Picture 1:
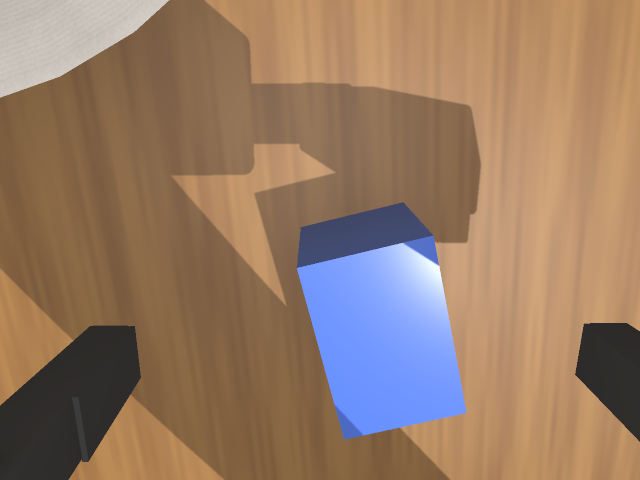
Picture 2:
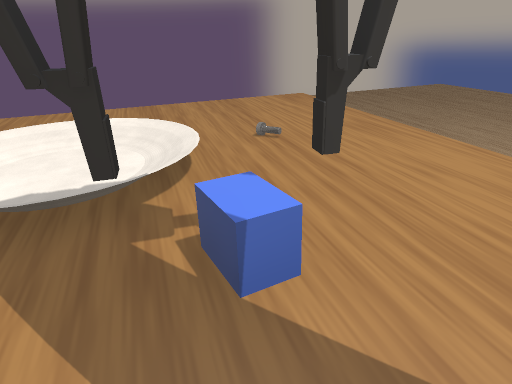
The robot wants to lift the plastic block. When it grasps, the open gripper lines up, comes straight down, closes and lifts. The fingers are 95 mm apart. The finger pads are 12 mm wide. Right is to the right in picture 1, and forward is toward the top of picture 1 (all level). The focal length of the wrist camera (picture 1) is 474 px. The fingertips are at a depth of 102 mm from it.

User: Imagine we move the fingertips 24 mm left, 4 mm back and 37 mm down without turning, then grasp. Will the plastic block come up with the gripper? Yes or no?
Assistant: No

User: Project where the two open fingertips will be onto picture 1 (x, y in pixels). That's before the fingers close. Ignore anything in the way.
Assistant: [100, 300] and [425, 298]

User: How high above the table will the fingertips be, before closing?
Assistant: 15 mm
